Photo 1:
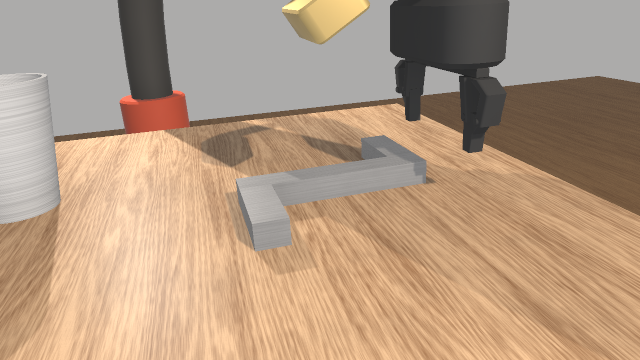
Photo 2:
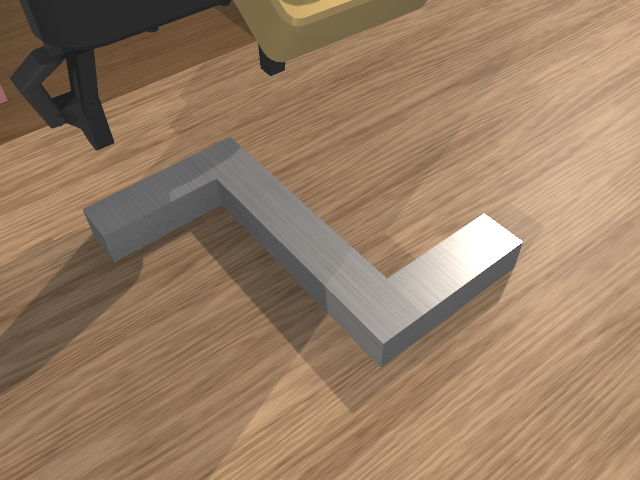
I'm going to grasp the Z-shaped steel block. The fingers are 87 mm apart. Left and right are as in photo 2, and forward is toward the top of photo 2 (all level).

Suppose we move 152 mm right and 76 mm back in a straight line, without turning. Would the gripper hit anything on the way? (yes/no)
no
